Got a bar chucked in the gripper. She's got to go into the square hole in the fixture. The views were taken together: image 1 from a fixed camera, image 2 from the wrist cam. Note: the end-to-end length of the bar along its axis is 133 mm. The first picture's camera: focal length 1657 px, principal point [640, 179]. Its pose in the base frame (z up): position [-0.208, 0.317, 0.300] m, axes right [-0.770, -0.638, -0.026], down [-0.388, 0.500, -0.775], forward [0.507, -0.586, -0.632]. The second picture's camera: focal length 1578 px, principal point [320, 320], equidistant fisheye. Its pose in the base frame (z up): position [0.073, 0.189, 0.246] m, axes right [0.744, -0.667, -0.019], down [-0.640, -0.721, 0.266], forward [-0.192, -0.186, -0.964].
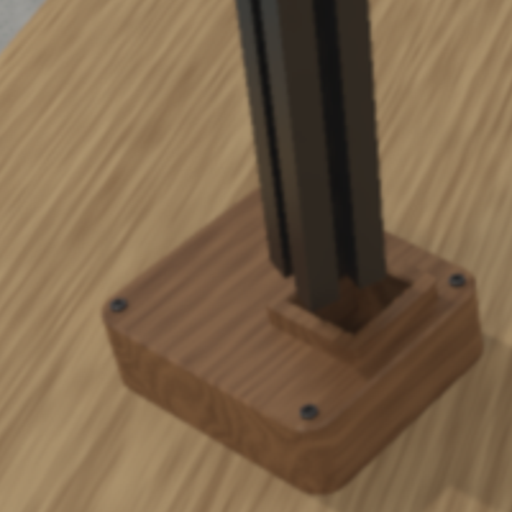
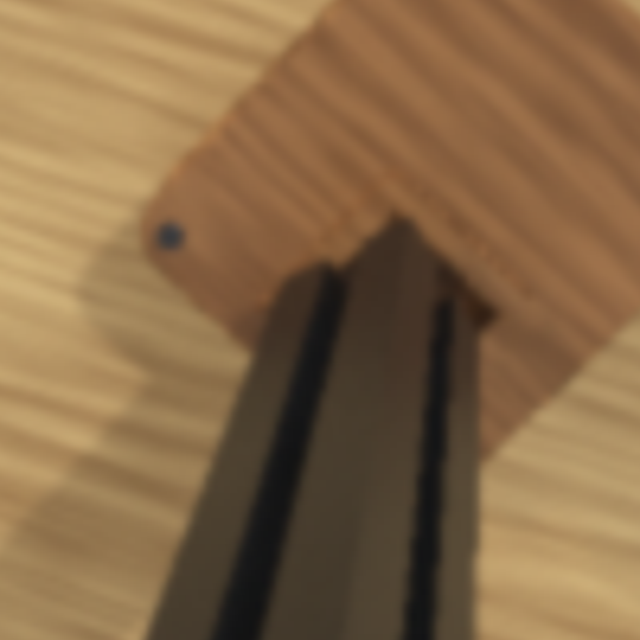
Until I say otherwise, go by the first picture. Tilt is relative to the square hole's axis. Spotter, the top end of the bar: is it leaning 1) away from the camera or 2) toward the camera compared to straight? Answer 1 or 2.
2
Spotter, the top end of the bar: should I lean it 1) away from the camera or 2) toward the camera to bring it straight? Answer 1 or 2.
1
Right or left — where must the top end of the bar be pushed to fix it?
It must be pushed to the left.
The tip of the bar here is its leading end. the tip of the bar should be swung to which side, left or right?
right
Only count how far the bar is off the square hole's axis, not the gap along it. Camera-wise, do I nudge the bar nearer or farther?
farther
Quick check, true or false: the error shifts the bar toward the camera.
True
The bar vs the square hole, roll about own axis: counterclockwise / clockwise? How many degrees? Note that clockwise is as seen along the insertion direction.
18 deg clockwise
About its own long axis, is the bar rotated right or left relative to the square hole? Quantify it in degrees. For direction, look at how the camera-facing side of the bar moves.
18 deg left
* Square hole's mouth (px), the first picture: [351, 291]
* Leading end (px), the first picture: [328, 268]
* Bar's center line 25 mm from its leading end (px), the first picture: [320, 192]
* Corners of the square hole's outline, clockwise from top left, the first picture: [289, 299], [348, 251], [412, 282], [353, 333]
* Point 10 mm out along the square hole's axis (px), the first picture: [345, 260]
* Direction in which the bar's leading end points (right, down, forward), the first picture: [-0.06, 0.73, 0.68]
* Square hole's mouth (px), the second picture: [397, 319]
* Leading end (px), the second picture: [381, 310]
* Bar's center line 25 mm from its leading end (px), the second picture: [368, 378]
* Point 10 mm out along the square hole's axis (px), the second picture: [399, 338]
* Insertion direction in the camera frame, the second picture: [0.02, -0.27, 0.96]
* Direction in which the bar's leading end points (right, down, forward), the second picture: [0.10, -0.34, 0.94]
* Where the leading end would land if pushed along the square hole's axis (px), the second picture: [379, 291]
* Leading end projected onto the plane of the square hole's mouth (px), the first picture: [334, 300]
